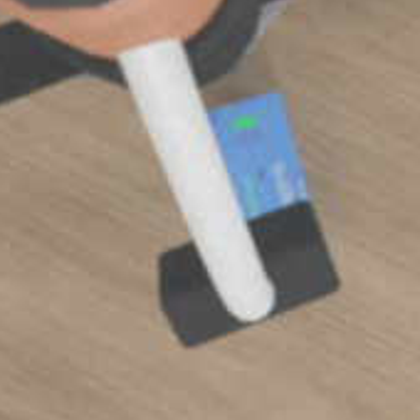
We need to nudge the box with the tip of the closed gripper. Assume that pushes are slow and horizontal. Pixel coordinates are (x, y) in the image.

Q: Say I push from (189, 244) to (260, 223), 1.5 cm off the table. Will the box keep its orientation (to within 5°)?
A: No.
